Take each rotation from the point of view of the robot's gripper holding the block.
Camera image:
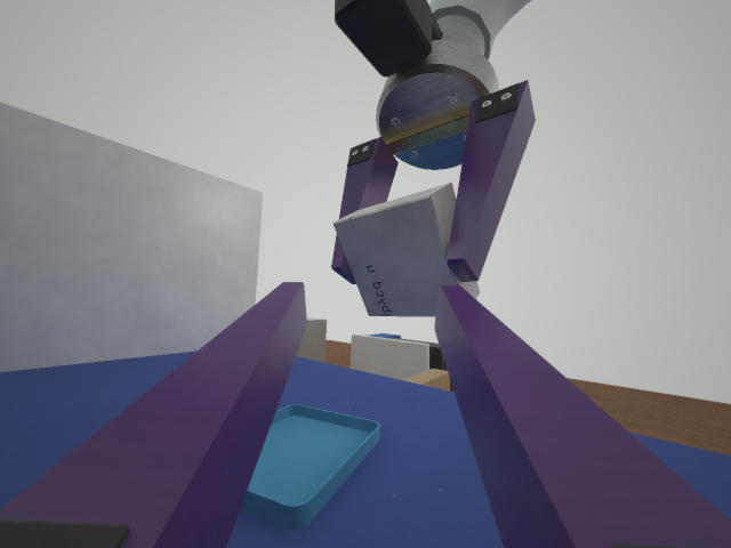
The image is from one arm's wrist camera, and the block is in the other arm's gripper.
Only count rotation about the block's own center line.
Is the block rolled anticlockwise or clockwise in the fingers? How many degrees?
Clockwise, 4°

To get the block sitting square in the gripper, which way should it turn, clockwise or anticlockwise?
Anticlockwise
